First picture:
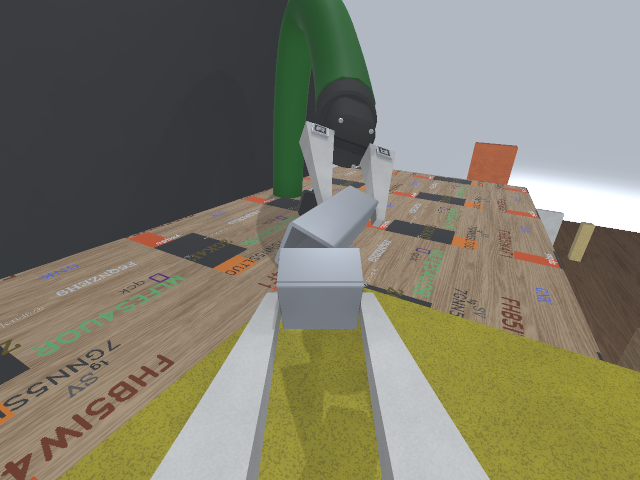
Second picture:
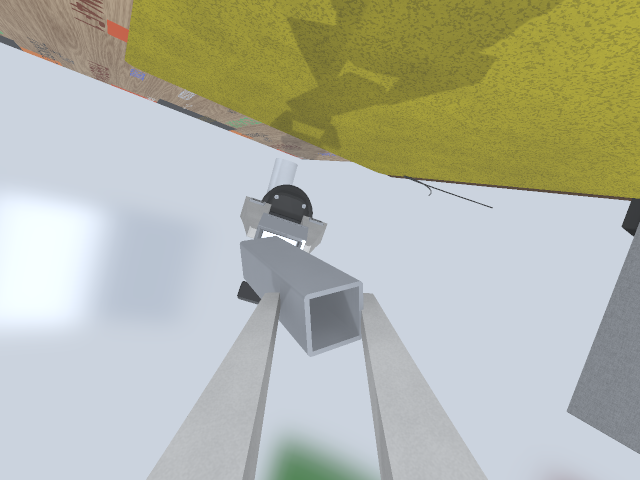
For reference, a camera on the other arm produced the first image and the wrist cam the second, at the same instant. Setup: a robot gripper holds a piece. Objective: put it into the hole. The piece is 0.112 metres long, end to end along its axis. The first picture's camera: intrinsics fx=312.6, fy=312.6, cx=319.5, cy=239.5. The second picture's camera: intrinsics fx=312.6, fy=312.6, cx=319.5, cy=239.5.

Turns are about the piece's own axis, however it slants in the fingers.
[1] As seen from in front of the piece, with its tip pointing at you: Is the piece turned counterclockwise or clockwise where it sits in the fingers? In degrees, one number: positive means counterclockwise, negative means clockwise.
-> -4
